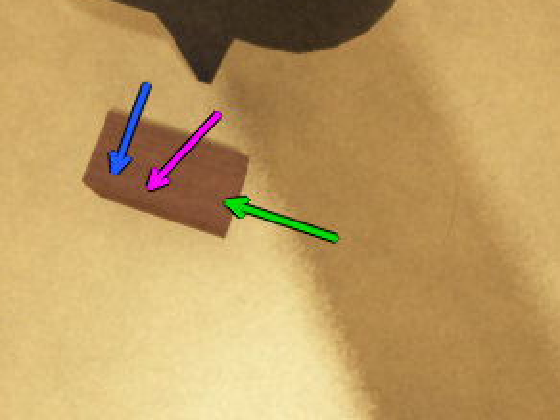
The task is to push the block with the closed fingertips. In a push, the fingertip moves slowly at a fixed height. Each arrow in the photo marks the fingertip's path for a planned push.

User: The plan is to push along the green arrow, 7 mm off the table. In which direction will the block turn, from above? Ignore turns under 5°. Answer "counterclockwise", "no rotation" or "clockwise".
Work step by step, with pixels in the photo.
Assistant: The push goes from (334, 238) to (229, 202).
In the photo, it goes mostly left.
The center of mass is at (170, 178). Projected to the push's height, it's at (172, 183).
The push's line passes through the center of mass.
Pushing left, through the center of mass, slides it with almost no turn.
Answer: no rotation
